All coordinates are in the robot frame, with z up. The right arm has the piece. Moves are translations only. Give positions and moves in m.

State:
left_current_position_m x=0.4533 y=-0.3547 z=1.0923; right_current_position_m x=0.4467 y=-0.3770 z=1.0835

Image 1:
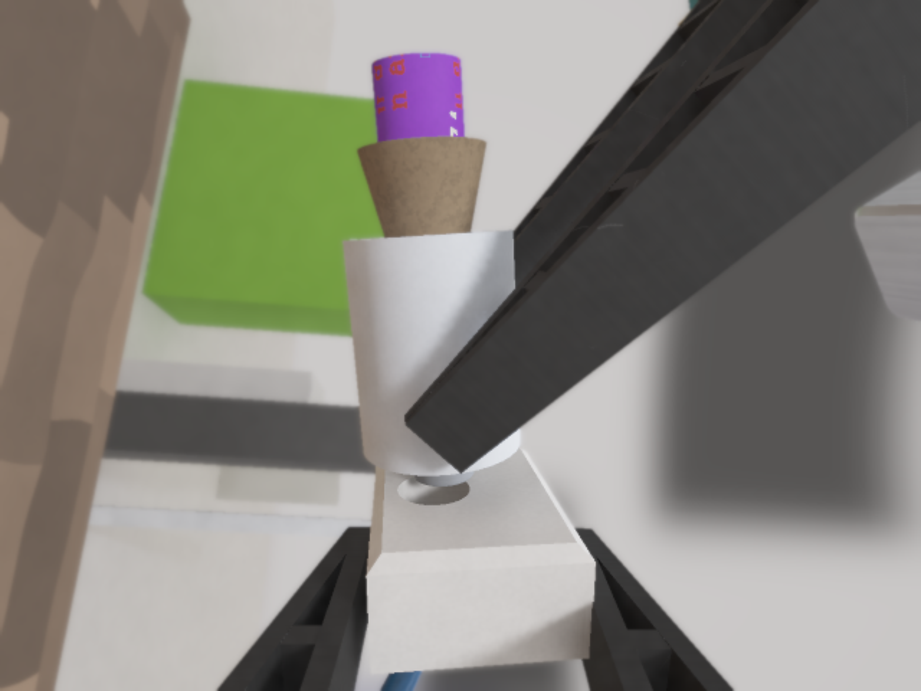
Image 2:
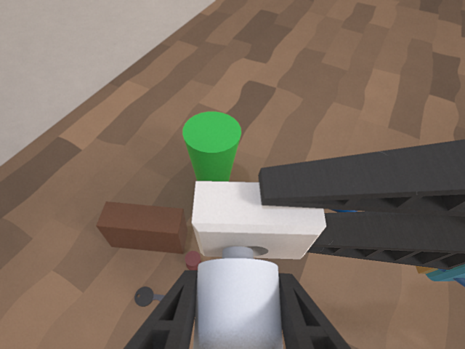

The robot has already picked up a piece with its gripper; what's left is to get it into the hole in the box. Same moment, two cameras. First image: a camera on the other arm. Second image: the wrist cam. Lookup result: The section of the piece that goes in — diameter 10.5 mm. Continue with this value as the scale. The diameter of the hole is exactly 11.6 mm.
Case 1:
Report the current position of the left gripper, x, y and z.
x=0.4533 y=-0.3547 z=1.0923

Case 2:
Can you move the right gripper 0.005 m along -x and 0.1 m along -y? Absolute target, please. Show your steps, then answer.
Now at x=0.4467 y=-0.3770 z=1.0835
Move by x=-0.0050 y=-0.1000 z=0.0000
x: 0.4467 - 0.0050 = 0.4417
y: -0.3770 - 0.1000 = -0.4770
z: 1.0835 + 0.0000 = 1.0835
So: x=0.4417 y=-0.4770 z=1.0835
